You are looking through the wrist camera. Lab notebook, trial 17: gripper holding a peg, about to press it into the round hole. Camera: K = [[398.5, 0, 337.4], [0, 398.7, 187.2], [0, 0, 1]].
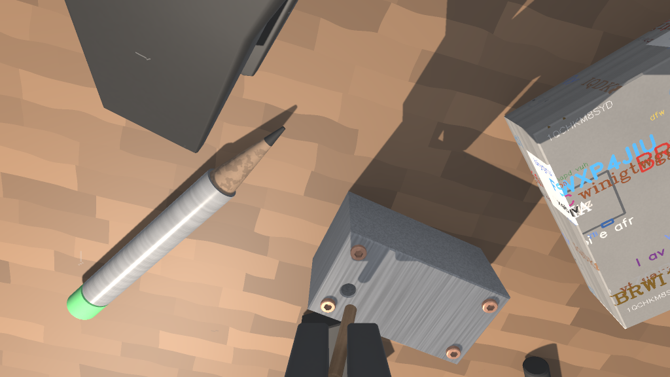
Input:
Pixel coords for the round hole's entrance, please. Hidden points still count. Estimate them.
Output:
(348, 290)
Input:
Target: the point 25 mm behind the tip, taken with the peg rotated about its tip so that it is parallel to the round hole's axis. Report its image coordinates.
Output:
(353, 371)
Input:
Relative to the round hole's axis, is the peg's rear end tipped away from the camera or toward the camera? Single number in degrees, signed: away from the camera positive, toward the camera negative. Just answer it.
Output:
-0.6
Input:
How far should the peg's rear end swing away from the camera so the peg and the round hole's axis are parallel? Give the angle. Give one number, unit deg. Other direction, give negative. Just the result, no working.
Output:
0.6
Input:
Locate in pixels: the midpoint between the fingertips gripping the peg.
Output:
(337, 349)
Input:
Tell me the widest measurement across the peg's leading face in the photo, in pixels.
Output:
12 px
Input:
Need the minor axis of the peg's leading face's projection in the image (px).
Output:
9 px
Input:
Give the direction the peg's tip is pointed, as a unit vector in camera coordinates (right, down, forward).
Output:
[0.19, -0.39, 0.90]
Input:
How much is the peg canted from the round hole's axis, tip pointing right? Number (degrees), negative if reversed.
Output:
10.9
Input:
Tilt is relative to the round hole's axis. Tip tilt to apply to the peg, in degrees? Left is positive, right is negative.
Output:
+10.9°
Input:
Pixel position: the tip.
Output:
(350, 308)
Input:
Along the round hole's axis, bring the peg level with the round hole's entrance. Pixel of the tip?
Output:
(350, 293)
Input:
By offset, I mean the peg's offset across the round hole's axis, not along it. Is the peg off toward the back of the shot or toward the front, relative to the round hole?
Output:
Toward the back
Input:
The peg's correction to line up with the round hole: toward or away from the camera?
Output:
Toward
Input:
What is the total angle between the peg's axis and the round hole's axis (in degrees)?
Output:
10.9°
